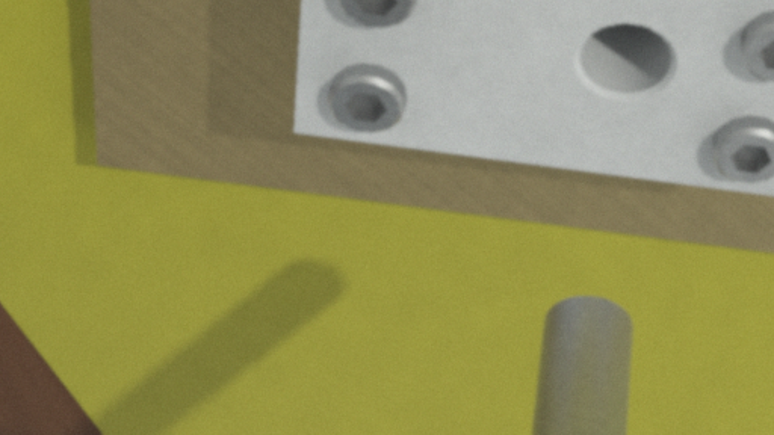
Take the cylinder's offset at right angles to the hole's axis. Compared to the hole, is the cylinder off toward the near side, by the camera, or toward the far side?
Toward the far side, 12.4 mm.
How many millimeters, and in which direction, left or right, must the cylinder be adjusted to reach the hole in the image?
1.9 mm, right
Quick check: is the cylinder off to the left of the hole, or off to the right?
It's off to the left.
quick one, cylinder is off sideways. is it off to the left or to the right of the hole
to the left
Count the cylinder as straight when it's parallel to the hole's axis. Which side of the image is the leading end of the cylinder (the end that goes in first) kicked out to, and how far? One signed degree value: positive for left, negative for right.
-1.6°
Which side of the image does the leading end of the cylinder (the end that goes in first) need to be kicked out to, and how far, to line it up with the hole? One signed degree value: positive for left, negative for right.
1.6°
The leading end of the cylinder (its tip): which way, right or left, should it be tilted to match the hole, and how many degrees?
Left, 1.6°
